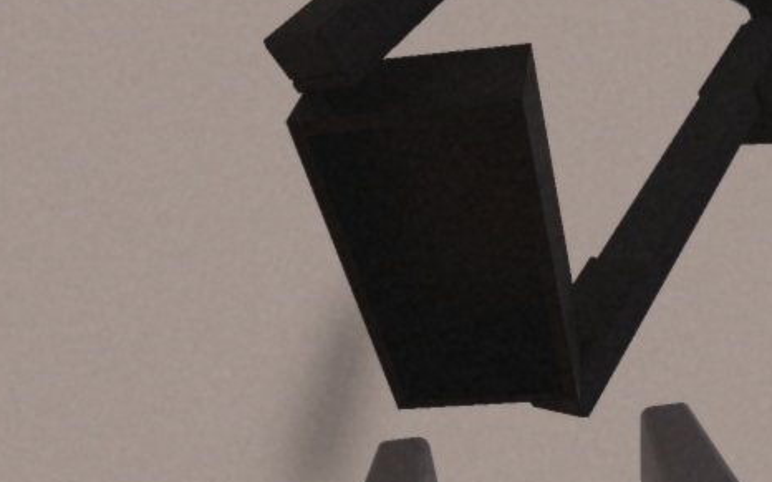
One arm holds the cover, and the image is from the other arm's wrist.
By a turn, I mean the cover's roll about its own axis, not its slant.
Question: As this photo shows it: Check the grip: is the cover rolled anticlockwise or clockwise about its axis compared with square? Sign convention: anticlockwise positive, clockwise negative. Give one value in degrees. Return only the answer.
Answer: -18
